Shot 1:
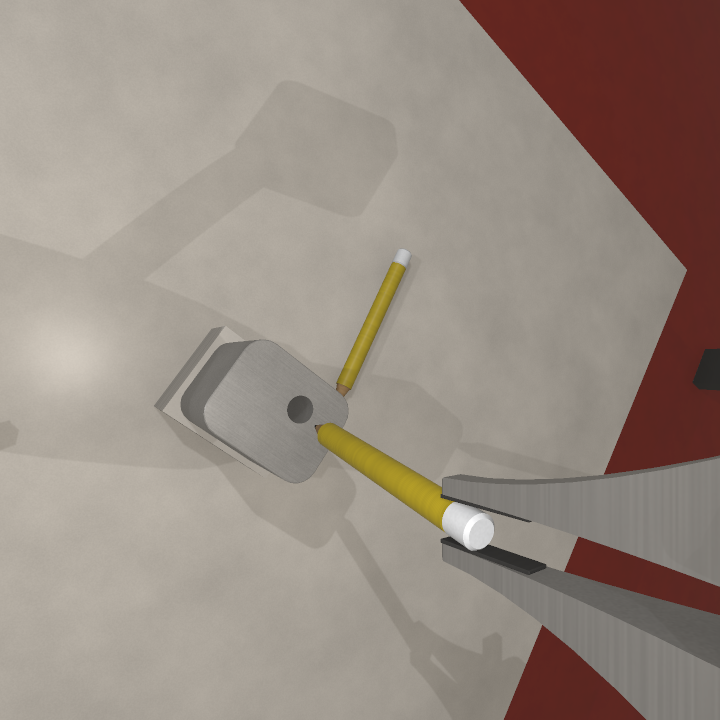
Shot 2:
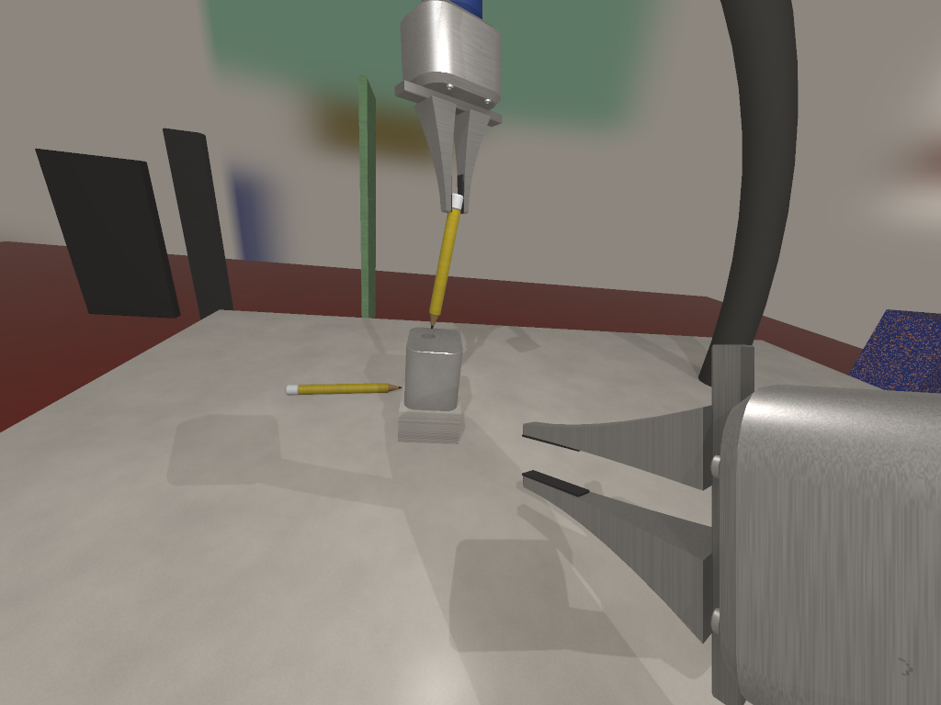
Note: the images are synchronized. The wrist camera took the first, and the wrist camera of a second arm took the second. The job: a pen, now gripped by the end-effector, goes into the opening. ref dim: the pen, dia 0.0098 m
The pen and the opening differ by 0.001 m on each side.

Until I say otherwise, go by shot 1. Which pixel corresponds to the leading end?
(315, 426)
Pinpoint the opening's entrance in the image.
(300, 409)
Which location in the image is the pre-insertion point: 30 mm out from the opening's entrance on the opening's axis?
(330, 416)
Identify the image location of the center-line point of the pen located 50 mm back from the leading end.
(371, 462)
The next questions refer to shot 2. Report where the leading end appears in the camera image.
(431, 329)
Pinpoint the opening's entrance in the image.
(428, 336)
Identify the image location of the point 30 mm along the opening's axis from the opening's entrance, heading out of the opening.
(430, 301)
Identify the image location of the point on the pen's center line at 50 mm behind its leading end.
(442, 270)
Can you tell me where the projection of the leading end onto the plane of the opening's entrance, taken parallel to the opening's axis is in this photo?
(431, 332)
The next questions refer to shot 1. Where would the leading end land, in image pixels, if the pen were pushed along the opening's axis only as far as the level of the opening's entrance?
(312, 425)
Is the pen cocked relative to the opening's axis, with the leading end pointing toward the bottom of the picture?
no
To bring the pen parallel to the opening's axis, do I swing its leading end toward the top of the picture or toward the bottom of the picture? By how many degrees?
down, 8 deg
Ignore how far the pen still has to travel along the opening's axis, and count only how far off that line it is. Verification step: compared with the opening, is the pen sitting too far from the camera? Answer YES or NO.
YES
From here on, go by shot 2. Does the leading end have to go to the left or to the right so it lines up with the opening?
left
